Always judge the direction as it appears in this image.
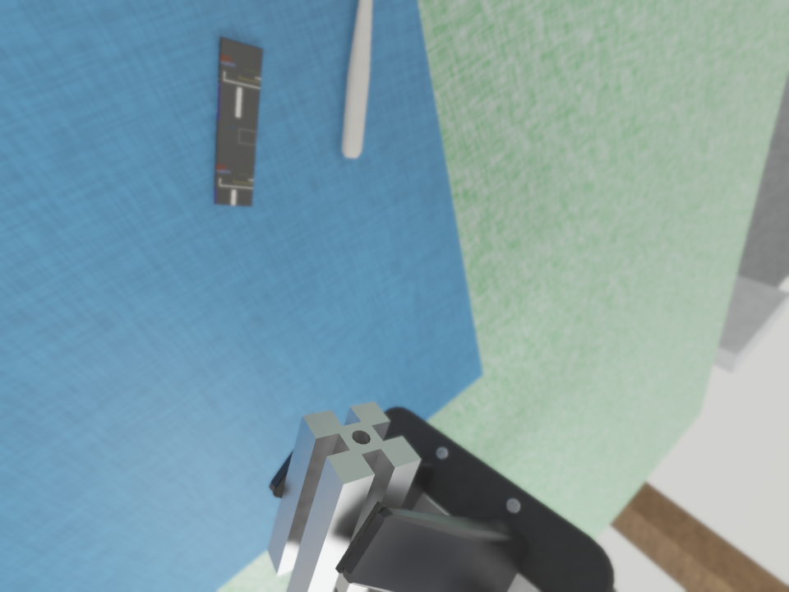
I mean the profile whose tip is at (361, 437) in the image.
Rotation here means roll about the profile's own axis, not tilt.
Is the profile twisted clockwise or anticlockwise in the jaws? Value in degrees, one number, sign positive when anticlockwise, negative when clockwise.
-10
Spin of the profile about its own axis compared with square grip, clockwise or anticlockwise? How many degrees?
10 degrees clockwise
